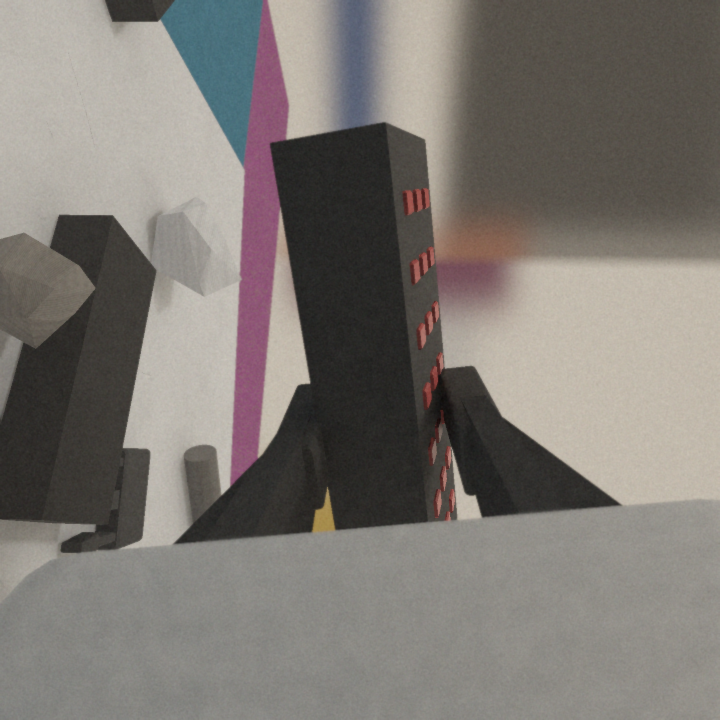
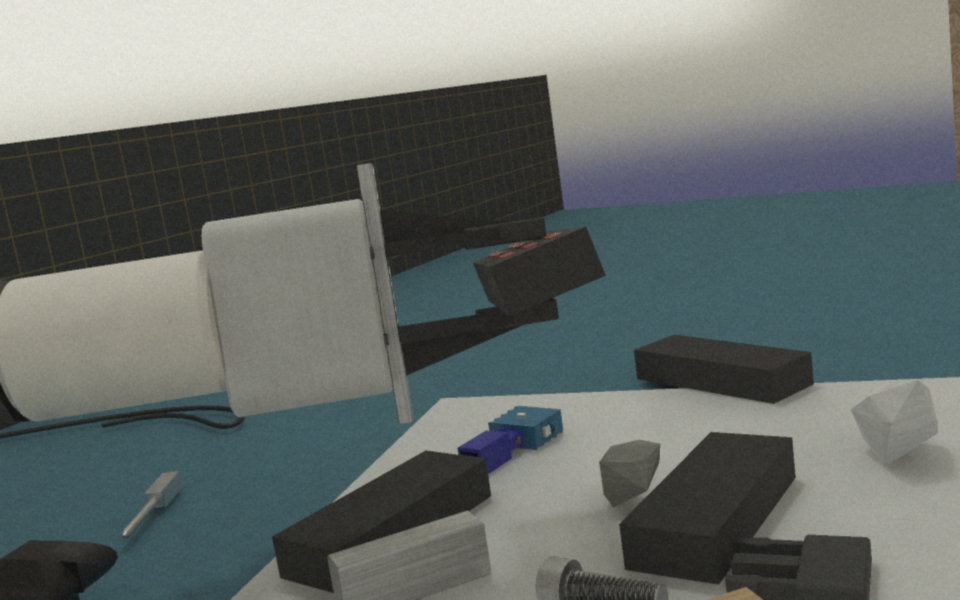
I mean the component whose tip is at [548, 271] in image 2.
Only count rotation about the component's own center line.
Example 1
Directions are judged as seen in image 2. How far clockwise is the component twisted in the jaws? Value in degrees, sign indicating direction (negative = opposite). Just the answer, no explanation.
-14
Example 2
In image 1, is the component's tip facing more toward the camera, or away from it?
away
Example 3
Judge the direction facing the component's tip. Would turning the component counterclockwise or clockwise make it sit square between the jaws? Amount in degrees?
clockwise, 14 deg
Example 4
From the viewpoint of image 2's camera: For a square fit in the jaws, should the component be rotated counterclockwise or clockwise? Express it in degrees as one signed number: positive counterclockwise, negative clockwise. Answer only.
-14
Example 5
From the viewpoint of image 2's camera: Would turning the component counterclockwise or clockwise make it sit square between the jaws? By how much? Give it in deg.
clockwise, 14 deg
